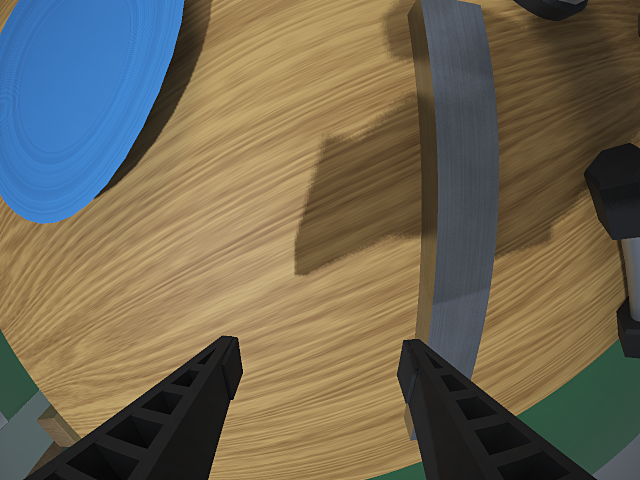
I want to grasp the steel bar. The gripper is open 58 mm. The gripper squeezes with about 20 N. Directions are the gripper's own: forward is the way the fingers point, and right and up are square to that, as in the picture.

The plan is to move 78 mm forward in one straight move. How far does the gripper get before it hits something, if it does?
About 58 mm

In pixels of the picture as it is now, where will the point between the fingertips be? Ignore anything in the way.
(321, 278)
